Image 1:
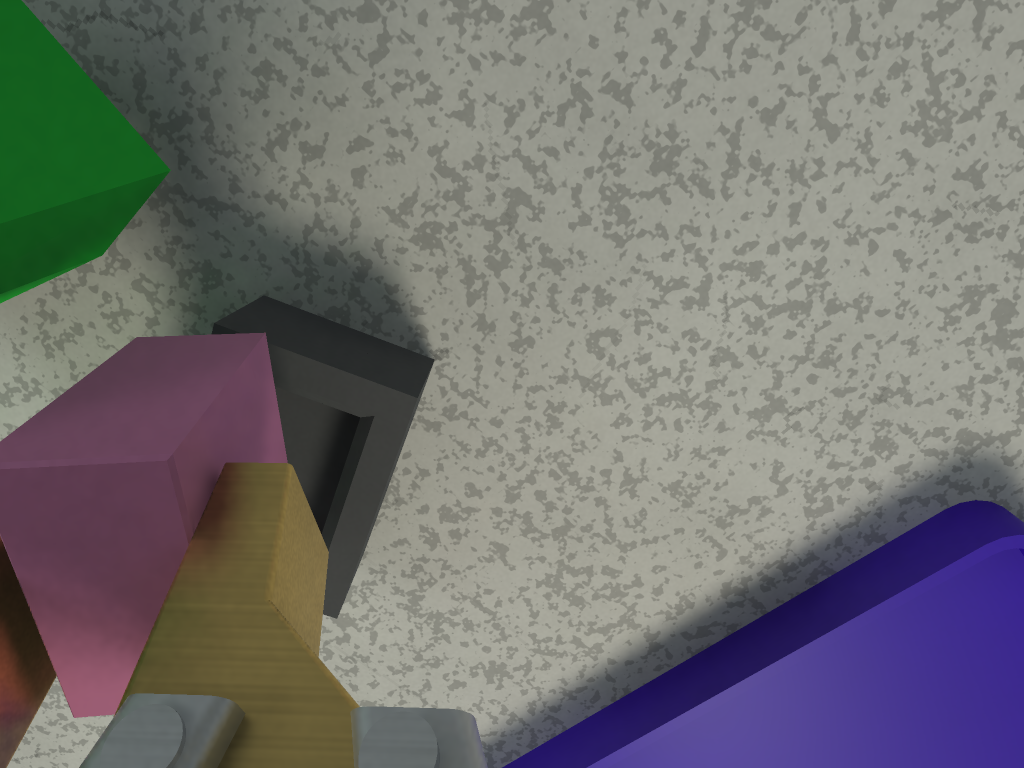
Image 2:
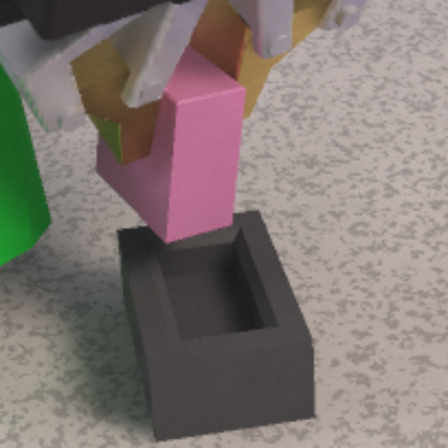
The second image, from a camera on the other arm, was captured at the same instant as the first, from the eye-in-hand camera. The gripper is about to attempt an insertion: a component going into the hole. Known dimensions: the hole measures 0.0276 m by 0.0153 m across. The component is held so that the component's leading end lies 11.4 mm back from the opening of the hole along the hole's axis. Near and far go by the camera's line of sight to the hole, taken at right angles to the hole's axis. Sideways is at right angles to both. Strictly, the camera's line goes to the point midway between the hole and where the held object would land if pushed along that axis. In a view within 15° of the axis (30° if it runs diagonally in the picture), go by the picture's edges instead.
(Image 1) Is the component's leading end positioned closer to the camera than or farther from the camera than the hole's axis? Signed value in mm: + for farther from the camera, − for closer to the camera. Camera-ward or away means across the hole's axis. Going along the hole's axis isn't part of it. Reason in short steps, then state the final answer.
Image 1: leading end at [224, 435], hole at [281, 484]
Image 2: leading end at [161, 199], hole at [207, 280]
Let g be the gap along the axis, d the offset away from image 1's camera, and s the offset to the right in image 1
s ≈ -9.8 mm
In image 1 it looks -1.2 mm out along the axis: 0.58 g + 0.81 d + 0.07 s = -1.2
In image 2 it looks 15.6 mm out along the axis: 0.8 g - 0.58 d - 0.13 s = 15.6
Solving: g = 11.5 mm, d = -8.9 mm
Answer: -8.9
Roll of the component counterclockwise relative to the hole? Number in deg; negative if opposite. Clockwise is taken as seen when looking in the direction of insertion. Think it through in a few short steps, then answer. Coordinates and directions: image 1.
Across its leading end, its midline runs from [164, 438] to [283, 432]
Matched to the hole, that would run from [163, 419] to [282, 451]
So it's rolled about 22° counterclockwise
Answer: +22
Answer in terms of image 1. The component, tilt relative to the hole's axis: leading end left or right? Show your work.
Leading end at [224, 435]
20 mm back along its center line: [160, 533]
If it were straight, that would be at [130, 524]
The difference has a component of 28.8 px right
At about 10.99 px/mm, that's 28.8 / 10.99 = 2.6 mm
Its tail end leans asin(2.6 / 20) = 7° that way, so its leading end points left
Answer: left
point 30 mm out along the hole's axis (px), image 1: [177, 625]
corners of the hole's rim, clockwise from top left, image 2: [155, 244], [232, 233], [265, 320], [180, 333]
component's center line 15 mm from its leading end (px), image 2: [167, 130]
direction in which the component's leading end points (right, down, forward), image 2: [-0.04, 0.92, 0.40]
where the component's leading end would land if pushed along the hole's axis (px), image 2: [165, 249]
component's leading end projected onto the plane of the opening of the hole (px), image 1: [260, 401]
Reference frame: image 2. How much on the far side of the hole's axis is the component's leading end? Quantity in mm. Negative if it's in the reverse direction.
+10.9
